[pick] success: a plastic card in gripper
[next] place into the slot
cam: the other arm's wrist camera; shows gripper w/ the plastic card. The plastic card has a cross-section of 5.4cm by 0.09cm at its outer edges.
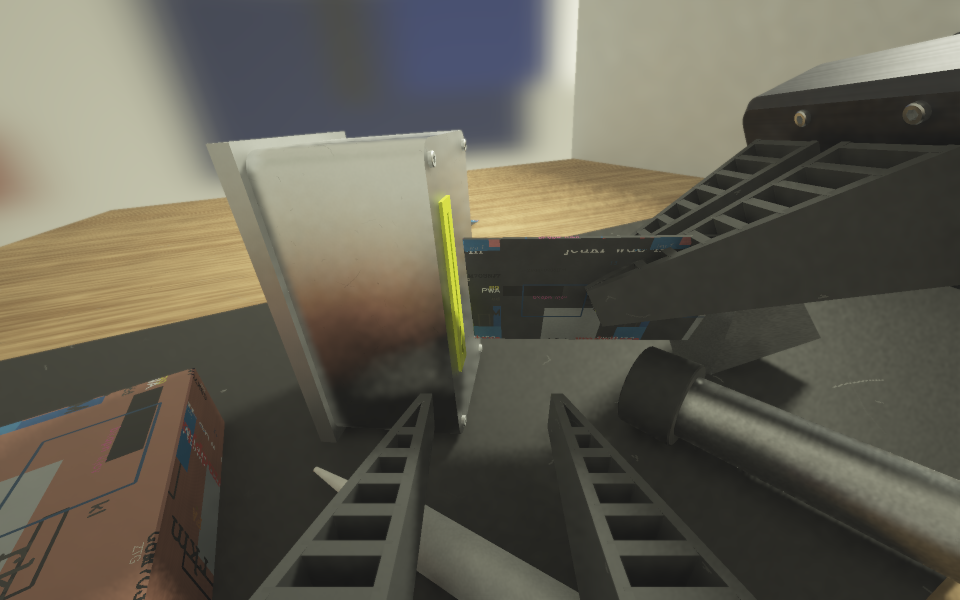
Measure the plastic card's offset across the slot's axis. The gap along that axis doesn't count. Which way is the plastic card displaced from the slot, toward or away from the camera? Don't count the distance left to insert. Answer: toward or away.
away
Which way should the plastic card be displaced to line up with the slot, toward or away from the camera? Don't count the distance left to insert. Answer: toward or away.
toward
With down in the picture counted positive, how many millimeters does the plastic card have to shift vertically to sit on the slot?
-2.1 mm
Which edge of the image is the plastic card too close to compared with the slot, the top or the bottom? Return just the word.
bottom
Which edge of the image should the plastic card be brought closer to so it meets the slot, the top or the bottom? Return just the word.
top
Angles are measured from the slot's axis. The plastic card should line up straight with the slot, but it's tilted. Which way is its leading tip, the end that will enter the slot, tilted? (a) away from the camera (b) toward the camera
b
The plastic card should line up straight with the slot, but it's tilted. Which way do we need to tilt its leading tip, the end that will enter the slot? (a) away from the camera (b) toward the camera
a
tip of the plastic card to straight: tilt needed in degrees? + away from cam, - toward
+5°
